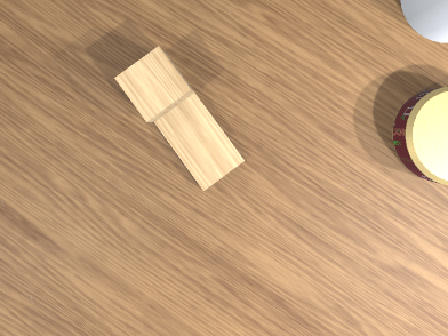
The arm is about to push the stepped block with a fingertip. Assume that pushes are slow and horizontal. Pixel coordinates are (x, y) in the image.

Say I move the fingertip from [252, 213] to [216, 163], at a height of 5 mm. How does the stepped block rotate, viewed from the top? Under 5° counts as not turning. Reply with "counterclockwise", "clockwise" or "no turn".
no turn

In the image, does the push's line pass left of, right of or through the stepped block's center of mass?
Through it

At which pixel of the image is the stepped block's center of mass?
[169, 101]

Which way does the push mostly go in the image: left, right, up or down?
up
